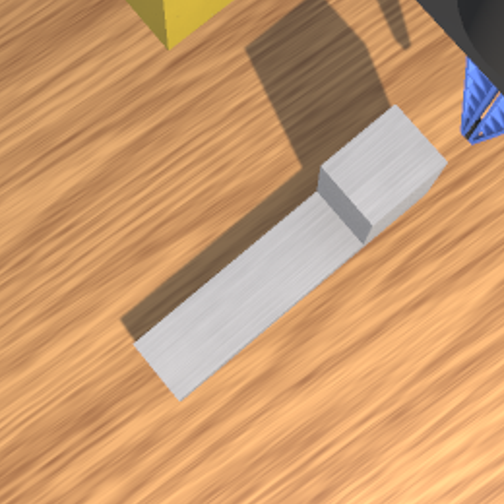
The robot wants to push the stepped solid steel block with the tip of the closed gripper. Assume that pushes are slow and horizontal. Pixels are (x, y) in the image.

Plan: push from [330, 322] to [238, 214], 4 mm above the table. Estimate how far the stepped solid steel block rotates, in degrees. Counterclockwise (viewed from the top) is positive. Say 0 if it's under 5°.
-45
